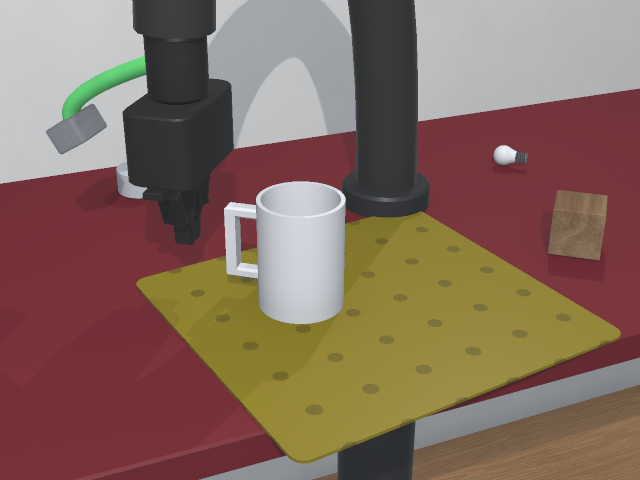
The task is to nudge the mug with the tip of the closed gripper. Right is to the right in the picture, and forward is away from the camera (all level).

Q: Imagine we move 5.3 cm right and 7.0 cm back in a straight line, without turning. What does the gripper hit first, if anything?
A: The mug
